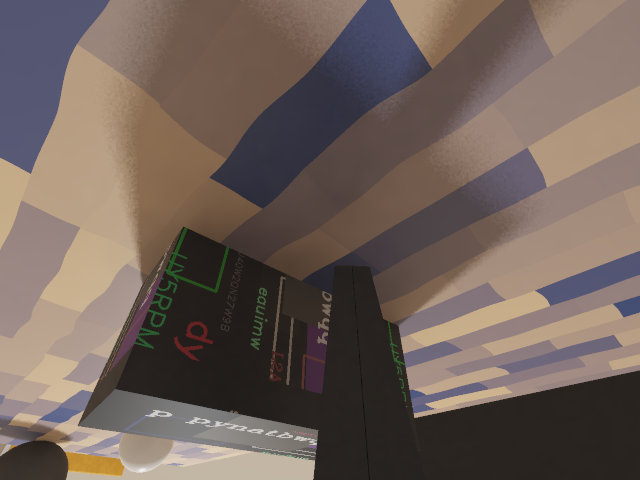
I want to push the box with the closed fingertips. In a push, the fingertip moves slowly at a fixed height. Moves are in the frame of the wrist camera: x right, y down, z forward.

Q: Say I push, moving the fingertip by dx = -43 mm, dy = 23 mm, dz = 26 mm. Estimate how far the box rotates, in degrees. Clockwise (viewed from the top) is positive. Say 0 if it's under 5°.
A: -29
